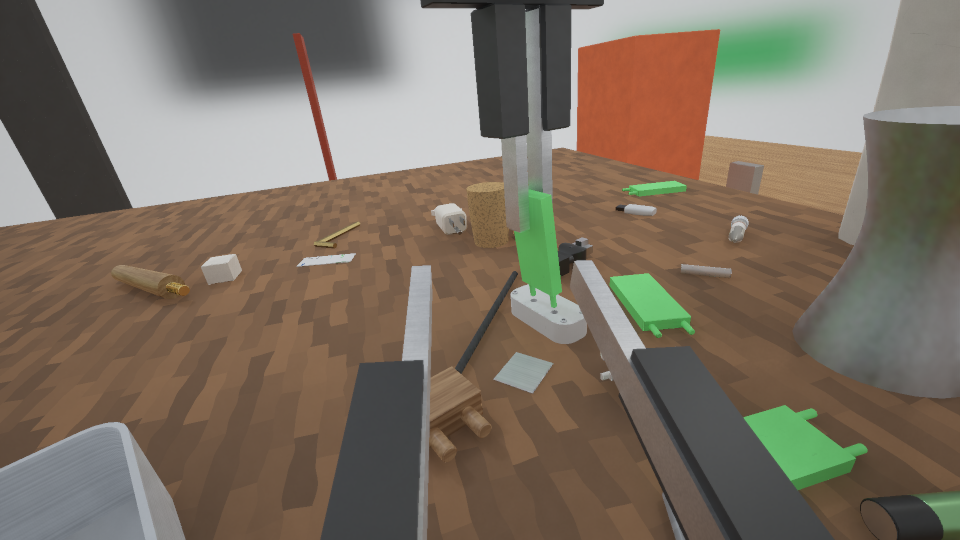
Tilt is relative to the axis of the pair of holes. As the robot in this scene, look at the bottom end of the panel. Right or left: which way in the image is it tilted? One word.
right
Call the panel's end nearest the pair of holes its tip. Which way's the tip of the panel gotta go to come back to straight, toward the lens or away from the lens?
Toward
